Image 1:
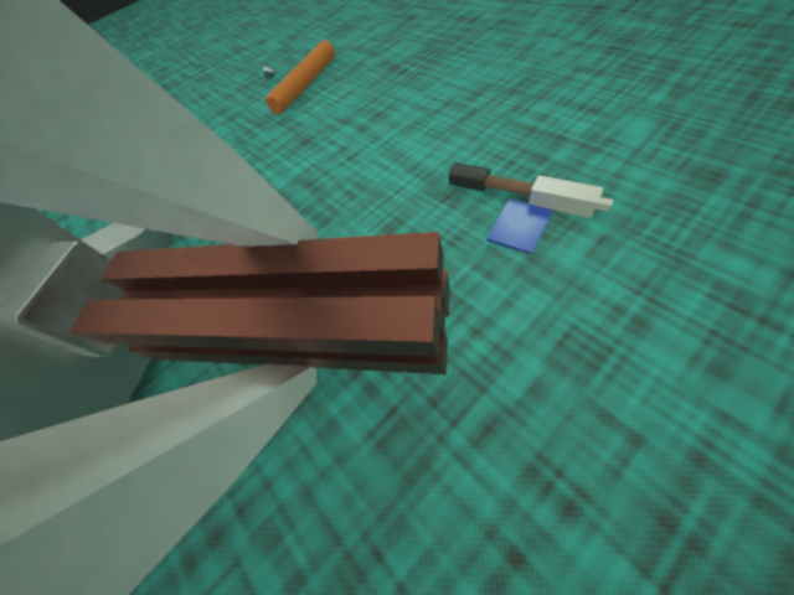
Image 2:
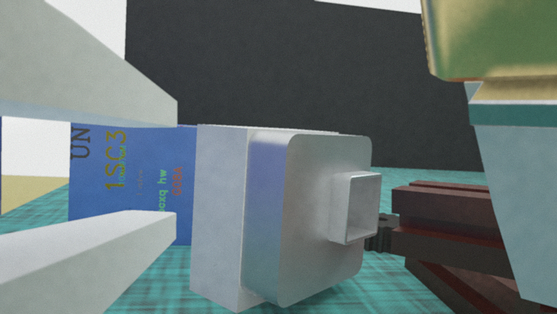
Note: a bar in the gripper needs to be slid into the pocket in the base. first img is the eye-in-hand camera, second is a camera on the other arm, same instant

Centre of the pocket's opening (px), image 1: (94,301)
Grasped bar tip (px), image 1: (136,308)
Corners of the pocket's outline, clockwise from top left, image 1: (79,245), (147,289), (108,353), (21,318)
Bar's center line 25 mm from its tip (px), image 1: (190,308)
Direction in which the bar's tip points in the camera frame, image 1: [-0.97, 0.01, 0.26]
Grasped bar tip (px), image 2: (405,215)
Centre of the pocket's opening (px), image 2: (364,207)
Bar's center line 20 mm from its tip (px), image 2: (448,221)
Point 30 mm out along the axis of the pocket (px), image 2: (421,219)
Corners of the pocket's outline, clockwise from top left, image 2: (351,180), (380,176), (376,232), (346,241)
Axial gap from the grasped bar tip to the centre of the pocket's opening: 23.2 mm
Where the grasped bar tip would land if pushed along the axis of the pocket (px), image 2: (362,206)
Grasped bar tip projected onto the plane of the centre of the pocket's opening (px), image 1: (88,306)
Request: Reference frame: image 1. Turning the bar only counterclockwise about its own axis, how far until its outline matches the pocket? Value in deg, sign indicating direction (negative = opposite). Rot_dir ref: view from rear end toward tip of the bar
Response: -4.2
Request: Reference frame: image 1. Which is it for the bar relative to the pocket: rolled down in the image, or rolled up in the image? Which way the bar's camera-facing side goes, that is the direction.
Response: Down
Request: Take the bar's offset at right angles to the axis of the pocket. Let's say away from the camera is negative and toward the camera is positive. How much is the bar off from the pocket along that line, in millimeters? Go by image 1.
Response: +2.1 mm
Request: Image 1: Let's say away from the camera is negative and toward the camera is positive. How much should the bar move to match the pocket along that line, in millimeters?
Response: -2.1 mm
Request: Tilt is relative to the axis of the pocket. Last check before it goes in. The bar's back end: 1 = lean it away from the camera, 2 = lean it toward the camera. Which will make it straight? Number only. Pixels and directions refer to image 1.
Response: 1
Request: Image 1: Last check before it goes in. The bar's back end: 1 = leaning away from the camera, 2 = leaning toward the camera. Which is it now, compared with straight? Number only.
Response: 2
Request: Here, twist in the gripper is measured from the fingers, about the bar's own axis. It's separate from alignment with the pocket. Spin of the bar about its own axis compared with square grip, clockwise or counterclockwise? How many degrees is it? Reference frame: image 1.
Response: 27.3° clockwise
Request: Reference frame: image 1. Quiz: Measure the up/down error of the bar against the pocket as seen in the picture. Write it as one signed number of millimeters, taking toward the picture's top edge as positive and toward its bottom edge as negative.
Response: -2.0 mm
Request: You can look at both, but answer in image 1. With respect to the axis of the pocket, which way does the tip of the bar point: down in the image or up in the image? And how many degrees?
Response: 1.6° down
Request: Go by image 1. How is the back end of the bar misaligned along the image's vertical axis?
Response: Tilted up
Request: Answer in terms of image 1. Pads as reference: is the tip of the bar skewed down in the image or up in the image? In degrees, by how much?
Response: 1.4° down
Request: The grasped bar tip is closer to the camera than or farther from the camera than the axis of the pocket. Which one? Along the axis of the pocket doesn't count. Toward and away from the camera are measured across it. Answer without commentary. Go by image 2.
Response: Closer
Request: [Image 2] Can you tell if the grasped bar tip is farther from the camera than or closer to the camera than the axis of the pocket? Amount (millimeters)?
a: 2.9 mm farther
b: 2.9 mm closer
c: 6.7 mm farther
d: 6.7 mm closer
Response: b
